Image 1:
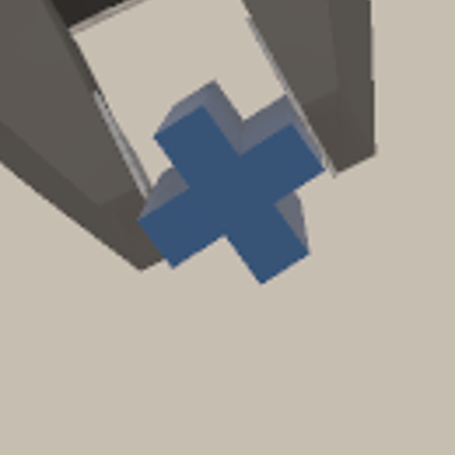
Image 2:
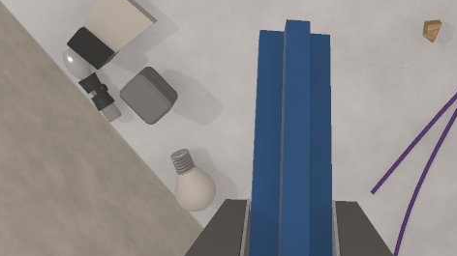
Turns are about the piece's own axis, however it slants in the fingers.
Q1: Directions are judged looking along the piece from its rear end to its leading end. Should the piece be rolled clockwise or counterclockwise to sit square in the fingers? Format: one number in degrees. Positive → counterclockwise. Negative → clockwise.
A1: 6
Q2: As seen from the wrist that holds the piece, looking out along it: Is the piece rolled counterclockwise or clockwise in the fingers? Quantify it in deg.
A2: Clockwise, 6°
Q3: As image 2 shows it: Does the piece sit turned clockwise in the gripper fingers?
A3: Yes
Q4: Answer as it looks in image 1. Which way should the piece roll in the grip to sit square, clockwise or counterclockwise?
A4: Clockwise
